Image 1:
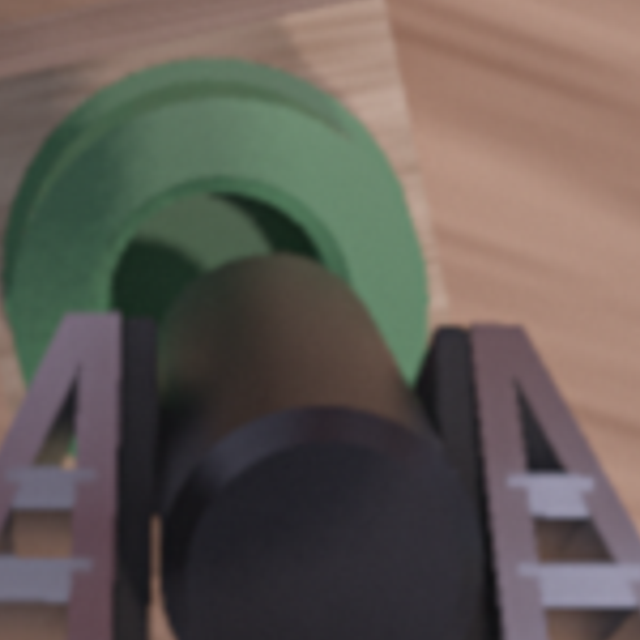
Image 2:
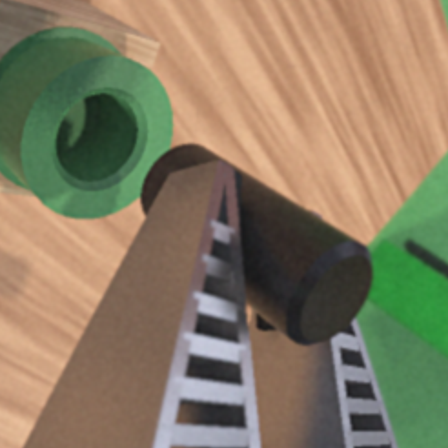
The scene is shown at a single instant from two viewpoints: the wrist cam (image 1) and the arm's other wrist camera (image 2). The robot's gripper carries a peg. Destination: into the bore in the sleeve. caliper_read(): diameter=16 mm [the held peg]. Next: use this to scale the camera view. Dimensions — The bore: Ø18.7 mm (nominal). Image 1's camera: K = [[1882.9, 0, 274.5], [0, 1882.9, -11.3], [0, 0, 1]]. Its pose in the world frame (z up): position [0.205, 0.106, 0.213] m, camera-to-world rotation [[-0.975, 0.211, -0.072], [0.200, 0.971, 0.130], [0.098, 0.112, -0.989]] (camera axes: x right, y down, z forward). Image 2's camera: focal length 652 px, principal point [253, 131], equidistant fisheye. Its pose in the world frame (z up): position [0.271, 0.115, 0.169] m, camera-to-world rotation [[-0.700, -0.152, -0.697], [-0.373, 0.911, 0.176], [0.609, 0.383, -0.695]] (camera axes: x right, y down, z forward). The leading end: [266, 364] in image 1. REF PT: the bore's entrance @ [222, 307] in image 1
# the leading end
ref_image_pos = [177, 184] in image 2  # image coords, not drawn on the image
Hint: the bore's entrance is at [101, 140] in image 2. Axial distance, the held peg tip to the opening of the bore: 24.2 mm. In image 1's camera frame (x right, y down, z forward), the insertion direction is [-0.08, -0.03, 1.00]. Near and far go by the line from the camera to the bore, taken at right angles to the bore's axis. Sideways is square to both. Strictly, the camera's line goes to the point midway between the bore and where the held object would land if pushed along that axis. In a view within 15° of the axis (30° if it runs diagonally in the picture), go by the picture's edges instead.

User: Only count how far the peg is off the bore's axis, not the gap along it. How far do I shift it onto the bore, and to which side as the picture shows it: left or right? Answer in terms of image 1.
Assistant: 2 mm to the left

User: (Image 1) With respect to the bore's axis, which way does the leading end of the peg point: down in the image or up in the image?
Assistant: up

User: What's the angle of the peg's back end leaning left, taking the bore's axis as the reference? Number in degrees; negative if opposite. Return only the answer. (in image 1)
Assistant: 0
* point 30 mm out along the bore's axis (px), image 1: [245, 398]
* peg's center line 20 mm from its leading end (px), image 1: [290, 454]
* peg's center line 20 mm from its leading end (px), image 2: [248, 236]
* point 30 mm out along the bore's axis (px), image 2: [186, 198]
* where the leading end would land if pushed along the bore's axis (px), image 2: [110, 139]
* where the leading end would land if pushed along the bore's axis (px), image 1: [244, 296]
